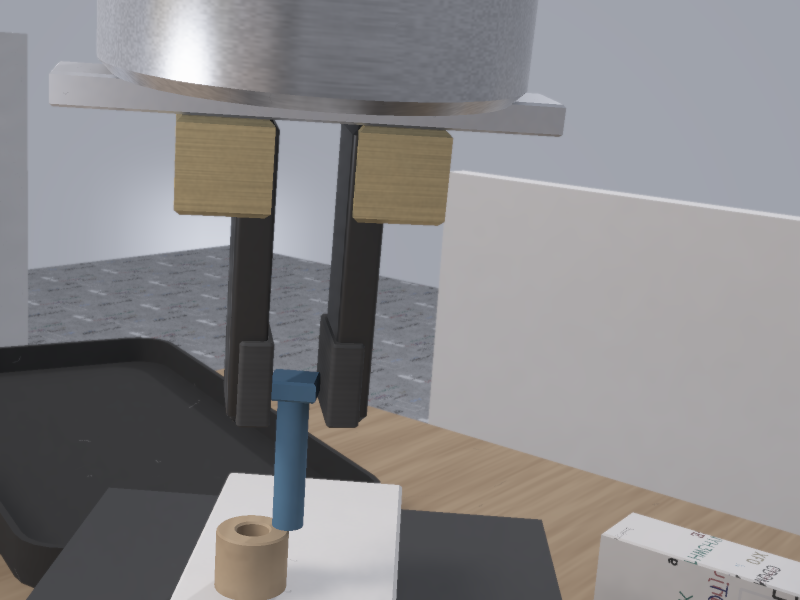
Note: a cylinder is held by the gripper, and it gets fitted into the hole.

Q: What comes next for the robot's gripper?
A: Move the cylinder 7.0 mm to the left and 2.2 mm nearer to the camera. Then guide it straight in.
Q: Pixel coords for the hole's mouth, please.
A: (252, 528)
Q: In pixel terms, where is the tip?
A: (287, 524)
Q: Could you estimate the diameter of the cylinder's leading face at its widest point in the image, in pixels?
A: 31
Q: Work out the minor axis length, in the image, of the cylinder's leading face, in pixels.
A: 13
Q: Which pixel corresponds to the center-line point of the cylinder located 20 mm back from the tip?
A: (292, 431)
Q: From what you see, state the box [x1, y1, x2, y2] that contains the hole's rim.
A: [236, 522, 269, 535]
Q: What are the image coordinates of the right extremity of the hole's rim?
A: (269, 529)
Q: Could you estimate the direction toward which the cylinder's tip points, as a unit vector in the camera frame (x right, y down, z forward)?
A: [-0.07, 0.97, 0.21]
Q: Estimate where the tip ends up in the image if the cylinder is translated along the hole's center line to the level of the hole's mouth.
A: (287, 525)
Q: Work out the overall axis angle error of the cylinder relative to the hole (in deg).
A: 0.2
